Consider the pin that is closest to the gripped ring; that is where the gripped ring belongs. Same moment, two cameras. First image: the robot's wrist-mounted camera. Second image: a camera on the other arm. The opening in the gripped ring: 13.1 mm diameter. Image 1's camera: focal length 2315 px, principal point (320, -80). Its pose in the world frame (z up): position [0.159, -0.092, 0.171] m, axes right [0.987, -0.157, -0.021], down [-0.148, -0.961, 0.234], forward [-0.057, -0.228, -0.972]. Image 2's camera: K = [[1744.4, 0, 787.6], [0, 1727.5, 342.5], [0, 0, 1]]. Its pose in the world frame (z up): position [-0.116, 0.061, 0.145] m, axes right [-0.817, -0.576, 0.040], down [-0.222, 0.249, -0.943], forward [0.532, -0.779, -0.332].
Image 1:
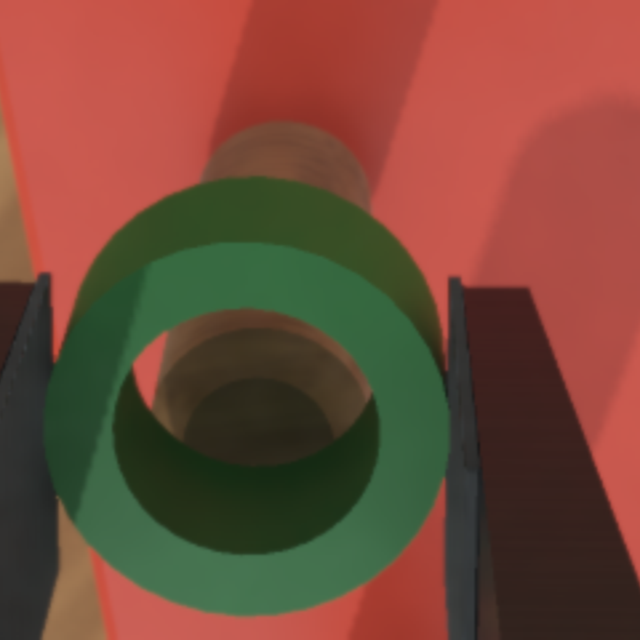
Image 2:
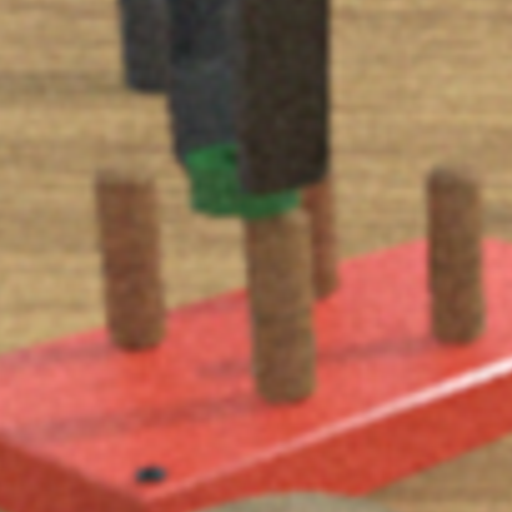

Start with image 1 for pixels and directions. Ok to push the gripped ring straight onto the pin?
No. Move the gripped ring 0.7 mm right and 6.1 mm farther from the camera. Then push it straight on.
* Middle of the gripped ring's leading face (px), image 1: (255, 352)
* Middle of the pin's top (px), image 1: (258, 448)
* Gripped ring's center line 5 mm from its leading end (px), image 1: (250, 393)
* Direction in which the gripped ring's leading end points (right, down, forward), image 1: [0.02, -0.23, 0.97]
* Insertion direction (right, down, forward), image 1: [0.02, -0.23, 0.97]
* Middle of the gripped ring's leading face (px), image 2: (245, 206)
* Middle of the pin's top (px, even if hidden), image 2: (274, 207)
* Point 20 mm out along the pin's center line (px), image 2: (268, 104)
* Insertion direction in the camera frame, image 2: [-0.04, 0.94, 0.33]
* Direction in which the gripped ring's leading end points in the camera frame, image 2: [-0.04, 0.94, 0.33]
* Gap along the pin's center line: 1.3 mm
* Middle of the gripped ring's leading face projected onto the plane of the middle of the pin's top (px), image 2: (245, 212)
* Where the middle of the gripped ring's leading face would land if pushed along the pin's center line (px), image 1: (256, 342)

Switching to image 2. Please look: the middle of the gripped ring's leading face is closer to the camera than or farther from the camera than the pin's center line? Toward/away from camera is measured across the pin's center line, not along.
Closer
